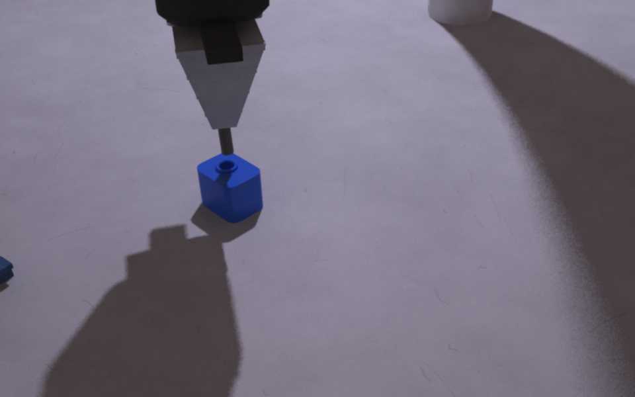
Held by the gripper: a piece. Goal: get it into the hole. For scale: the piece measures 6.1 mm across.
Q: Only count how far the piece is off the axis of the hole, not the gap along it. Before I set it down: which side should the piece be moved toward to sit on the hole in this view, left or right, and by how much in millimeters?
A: Left, 1 millimeter
